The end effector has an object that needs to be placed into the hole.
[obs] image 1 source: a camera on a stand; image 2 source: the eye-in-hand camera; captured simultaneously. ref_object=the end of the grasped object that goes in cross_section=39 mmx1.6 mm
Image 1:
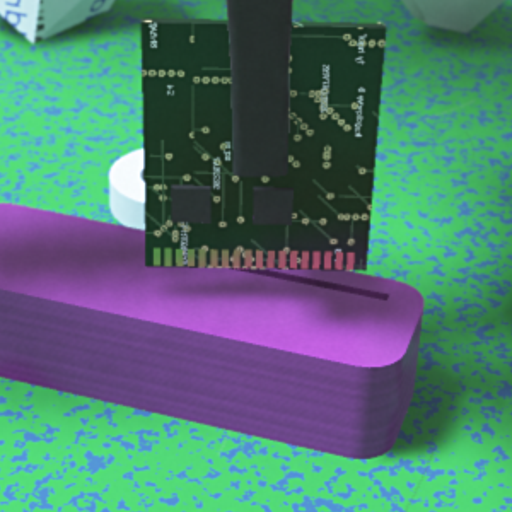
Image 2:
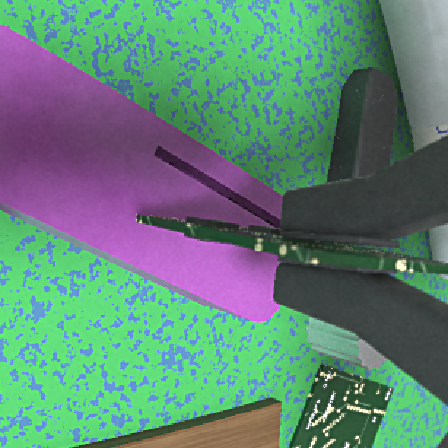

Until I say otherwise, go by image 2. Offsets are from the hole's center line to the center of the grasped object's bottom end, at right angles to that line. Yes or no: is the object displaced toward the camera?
Yes

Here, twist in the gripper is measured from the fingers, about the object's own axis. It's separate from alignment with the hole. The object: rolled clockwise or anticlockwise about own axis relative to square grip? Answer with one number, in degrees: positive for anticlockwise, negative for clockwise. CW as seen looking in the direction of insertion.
-1

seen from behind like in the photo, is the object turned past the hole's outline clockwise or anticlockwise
anticlockwise

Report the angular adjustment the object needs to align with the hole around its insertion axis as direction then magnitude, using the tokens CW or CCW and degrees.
CW 18

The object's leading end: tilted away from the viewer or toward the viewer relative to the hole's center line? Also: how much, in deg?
1° away

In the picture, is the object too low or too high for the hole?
It's too low in the picture.

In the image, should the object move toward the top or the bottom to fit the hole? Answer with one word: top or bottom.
top
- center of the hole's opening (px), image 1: [283, 276]
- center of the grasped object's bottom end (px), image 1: [256, 266]
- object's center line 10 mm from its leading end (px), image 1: [257, 218]
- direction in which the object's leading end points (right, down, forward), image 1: [-0.03, 0.84, 0.54]
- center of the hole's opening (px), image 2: [227, 192]
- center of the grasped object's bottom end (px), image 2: [220, 228]
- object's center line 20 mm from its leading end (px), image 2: [285, 241]
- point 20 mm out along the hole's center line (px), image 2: [289, 196]
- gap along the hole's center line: 6.5 mm
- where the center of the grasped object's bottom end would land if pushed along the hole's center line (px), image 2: [202, 225]
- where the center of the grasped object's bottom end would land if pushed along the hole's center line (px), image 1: [254, 297]
